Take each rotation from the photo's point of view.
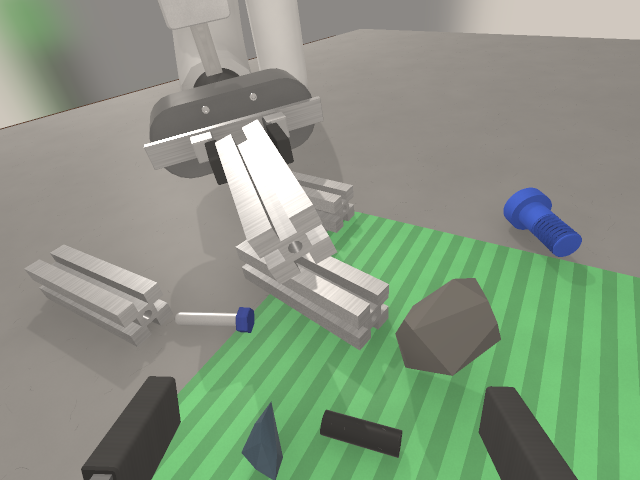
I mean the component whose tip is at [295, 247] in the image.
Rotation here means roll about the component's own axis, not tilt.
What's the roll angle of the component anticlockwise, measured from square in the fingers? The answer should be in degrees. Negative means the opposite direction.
13
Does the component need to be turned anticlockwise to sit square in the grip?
No
